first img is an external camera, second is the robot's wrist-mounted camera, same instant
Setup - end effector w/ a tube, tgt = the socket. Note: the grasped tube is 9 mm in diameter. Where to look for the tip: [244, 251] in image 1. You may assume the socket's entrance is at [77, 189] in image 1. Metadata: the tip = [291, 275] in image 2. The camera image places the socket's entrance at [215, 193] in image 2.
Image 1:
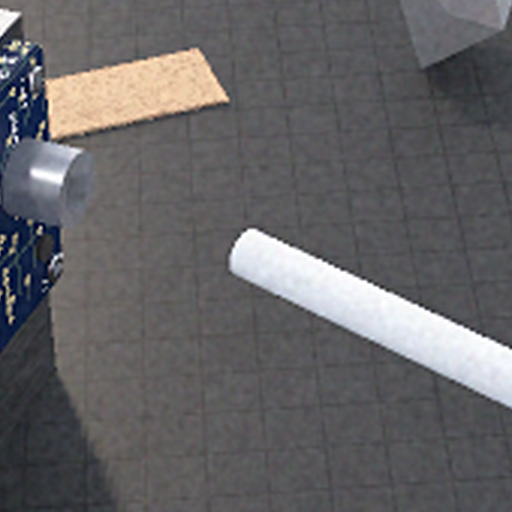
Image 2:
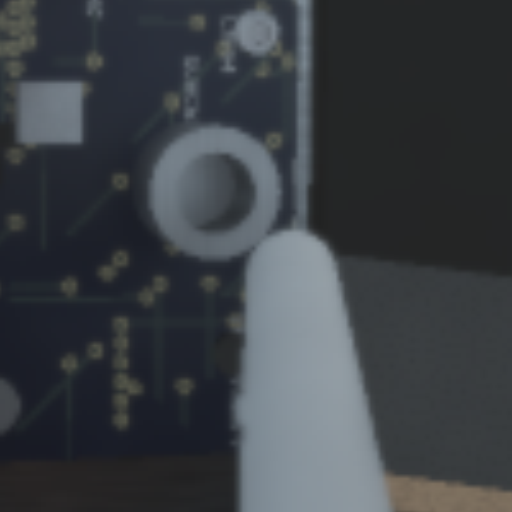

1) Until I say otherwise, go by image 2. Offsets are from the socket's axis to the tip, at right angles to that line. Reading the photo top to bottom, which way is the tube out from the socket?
Toward the bottom

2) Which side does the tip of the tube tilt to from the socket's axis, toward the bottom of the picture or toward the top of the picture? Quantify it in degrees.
2.2 degrees up
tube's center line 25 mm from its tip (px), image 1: [355, 304]
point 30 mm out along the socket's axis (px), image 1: [221, 224]
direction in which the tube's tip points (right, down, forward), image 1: [-0.81, -0.31, 0.50]
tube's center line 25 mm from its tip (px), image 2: [295, 318]
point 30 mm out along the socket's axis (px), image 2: [277, 216]
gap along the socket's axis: 34.3 mm
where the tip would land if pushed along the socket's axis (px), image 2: [219, 240]
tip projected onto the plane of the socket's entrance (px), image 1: [80, 211]

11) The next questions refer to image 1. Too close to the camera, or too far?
Too far.
